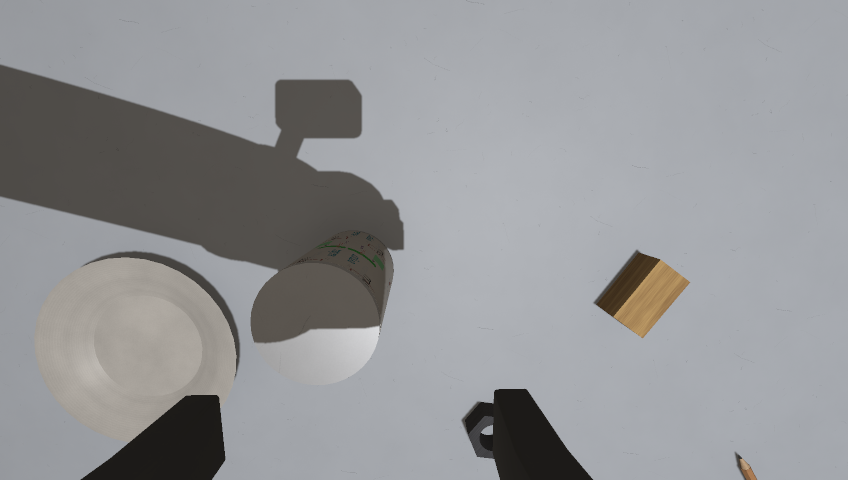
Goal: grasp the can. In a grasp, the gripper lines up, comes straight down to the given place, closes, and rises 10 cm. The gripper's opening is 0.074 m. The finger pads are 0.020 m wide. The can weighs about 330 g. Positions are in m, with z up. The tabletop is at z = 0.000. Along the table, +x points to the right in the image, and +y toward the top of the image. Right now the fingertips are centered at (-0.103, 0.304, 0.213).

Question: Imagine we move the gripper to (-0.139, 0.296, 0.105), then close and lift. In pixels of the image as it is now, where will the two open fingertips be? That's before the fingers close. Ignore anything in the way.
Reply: (256, 315) and (390, 313)

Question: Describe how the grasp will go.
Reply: It's held firmly, and lifts cleanly.

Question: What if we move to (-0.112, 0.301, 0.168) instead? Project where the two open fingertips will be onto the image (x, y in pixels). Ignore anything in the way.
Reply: (258, 359) and (447, 356)

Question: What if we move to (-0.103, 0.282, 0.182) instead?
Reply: (271, 427) and (474, 423)
